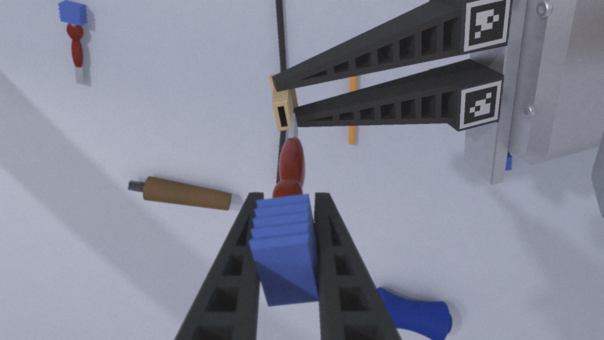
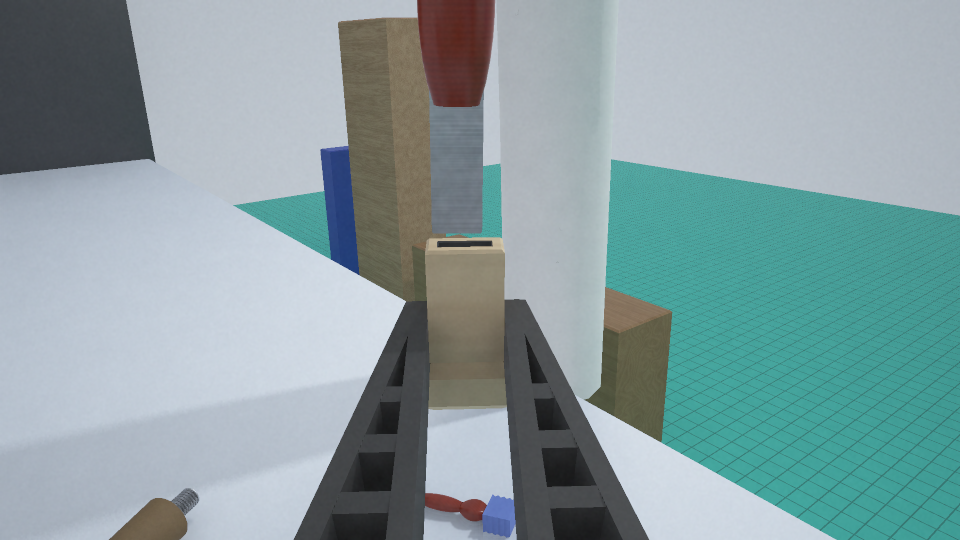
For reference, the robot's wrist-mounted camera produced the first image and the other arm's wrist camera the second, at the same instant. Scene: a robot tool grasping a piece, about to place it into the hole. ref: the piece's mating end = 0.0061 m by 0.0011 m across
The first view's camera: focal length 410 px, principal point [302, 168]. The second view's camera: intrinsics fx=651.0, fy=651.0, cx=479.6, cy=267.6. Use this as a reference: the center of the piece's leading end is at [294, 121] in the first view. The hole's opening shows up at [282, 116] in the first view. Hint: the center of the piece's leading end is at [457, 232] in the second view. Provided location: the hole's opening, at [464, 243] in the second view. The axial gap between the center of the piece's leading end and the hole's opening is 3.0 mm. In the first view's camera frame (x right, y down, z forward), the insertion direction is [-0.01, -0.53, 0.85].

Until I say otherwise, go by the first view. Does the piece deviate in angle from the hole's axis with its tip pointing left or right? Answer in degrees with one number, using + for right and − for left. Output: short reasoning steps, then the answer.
Tip at [294, 121]
50 mm back along its center line: [289, 225]
If it were straight, that would be at [294, 228]
The difference has a component of 5.2 px left
At about 4.88 px/mm, that's 5.2 / 4.88 = 1.1 mm
Its rear end leans asin(1.1 / 50) = 1° that way, so its tip points right
So: 1

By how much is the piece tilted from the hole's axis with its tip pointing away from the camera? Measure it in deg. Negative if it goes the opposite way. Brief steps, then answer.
Tip at [294, 121]
50 mm back along its center line: [289, 225]
If it were straight, that would be at [294, 228]
The difference has a component of 2.6 px towards the camera
At about 3.76 px/mm, that's 2.6 / 3.76 = 0.7 mm
Its rear end leans asin(0.7 / 50) = 1° that way, so its tip points away from the camera
So: 1

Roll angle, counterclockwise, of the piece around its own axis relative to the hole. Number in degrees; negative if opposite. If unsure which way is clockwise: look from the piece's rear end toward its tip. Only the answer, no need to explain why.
0

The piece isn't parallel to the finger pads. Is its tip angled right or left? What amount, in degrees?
right, 2°

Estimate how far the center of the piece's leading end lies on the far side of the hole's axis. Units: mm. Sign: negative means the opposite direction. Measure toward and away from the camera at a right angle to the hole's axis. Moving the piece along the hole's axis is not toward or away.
0.1

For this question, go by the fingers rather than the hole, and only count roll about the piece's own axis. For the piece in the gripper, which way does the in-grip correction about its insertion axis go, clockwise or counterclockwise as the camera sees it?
clockwise
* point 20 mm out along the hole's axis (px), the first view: [280, 147]
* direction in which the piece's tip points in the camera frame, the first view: [0.01, -0.52, 0.85]
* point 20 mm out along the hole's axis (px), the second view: [461, 83]
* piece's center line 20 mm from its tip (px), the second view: [456, 59]
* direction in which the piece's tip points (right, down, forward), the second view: [-0.01, 0.92, 0.38]
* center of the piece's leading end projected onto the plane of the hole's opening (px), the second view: [457, 255]
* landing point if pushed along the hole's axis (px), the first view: [294, 117]

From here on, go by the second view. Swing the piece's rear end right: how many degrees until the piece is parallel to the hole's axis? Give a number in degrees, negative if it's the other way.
-1

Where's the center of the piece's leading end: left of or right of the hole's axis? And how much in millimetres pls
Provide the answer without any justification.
left, 0.9 mm
